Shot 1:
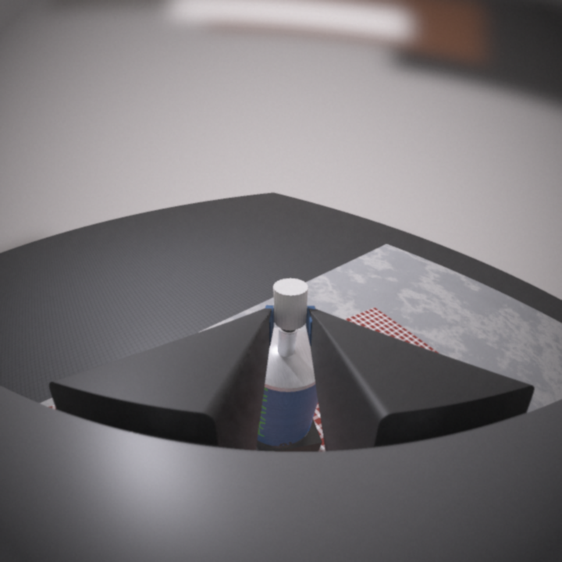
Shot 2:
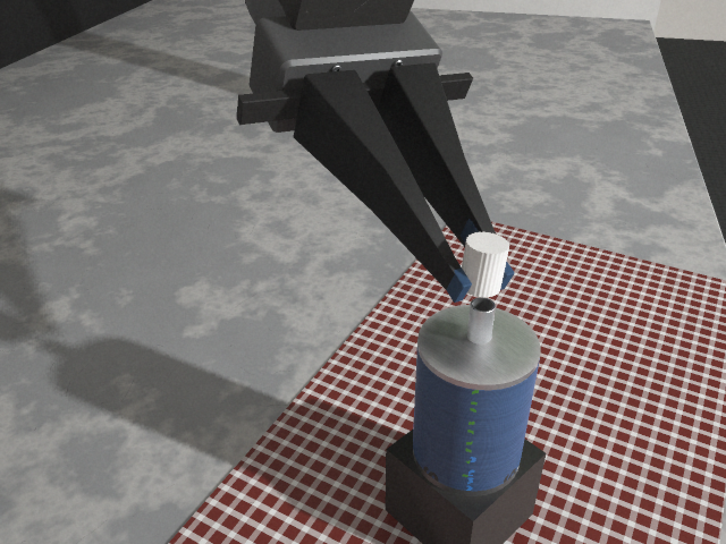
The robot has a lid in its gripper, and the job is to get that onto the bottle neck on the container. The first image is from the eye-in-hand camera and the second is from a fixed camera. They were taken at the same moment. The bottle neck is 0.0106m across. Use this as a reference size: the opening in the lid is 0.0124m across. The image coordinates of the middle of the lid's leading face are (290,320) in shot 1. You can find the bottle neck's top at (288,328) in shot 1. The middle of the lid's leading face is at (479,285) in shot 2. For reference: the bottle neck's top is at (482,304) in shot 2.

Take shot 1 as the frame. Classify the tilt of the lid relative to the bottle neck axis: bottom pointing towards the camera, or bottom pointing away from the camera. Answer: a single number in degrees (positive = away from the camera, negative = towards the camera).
0.0
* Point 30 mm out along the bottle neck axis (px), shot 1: (293,281)
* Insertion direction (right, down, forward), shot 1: [-0.08, 0.87, 0.48]
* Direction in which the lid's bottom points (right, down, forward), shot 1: [0.00, 0.88, 0.47]
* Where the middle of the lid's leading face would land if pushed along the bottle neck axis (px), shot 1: (288,331)
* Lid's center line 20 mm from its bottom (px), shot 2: (487,244)
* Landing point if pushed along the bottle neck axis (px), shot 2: (477,300)
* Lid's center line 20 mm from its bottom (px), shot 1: (290,287)
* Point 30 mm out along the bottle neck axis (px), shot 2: (490,244)
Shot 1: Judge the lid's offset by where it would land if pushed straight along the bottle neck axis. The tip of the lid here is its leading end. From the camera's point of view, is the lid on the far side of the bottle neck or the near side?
The near side
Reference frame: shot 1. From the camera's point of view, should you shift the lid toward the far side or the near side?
The far side
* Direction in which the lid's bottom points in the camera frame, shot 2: [-0.06, 0.84, 0.54]
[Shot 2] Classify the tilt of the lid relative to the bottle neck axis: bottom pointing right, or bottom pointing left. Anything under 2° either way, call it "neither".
Left
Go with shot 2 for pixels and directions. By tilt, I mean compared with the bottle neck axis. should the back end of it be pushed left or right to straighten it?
left
